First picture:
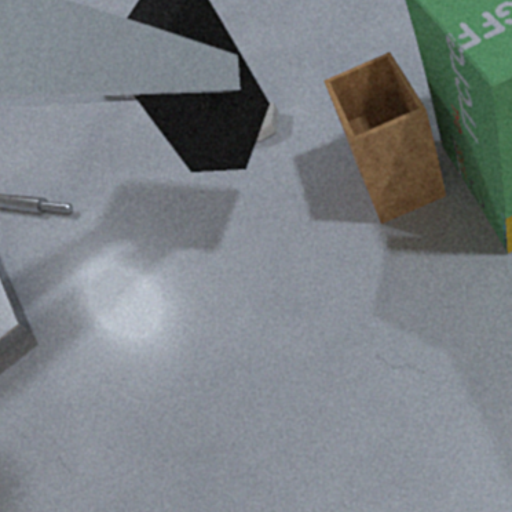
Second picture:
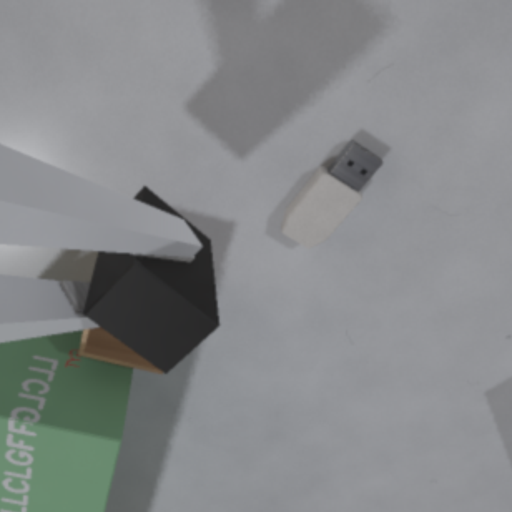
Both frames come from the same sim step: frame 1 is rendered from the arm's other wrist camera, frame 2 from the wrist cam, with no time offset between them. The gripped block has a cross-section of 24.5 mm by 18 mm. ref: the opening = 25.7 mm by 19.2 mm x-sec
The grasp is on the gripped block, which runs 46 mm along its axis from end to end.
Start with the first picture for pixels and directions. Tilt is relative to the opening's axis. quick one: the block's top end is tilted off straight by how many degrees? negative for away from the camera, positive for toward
-2°

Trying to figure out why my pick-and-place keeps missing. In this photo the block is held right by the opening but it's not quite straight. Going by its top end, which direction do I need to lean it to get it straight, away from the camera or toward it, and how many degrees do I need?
Toward the camera, 2°

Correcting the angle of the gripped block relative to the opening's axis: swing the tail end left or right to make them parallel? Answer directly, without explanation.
right

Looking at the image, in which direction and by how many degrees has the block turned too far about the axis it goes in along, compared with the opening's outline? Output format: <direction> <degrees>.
clockwise 27
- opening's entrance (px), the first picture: (372, 94)
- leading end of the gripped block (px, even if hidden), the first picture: (232, 139)
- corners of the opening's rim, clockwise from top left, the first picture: (329, 81), (387, 56), (419, 108), (354, 136)
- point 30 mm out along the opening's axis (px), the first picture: (342, 10)
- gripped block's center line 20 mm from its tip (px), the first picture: (199, 89)
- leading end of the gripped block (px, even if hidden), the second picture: (157, 234)
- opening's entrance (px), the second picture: (127, 338)
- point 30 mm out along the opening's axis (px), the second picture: (115, 401)
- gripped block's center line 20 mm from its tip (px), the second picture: (154, 267)
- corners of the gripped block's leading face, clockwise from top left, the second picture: (145, 186), (208, 239), (168, 278), (106, 229)
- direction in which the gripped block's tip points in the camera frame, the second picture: [0.05, -0.50, 0.86]
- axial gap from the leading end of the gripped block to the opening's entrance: 5 mm
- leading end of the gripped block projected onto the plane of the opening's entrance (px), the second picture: (158, 227)
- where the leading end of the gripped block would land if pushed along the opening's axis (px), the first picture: (238, 149)

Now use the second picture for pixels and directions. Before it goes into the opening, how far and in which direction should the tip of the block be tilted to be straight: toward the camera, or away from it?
3° toward the camera

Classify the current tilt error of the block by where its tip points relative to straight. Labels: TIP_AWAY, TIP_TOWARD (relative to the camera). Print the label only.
TIP_AWAY

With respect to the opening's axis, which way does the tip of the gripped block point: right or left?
left

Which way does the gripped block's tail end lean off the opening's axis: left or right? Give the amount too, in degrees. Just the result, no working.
2° right
